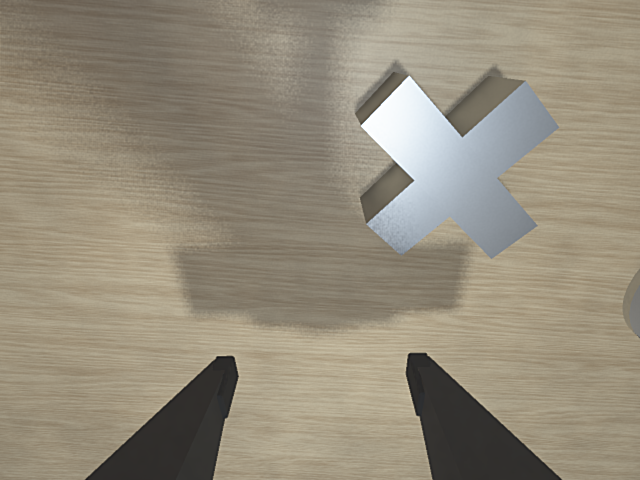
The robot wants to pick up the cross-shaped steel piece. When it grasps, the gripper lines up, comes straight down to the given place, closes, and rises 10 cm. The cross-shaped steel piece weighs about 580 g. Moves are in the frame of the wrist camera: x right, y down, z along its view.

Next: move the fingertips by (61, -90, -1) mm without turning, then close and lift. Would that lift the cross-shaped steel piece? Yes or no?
No
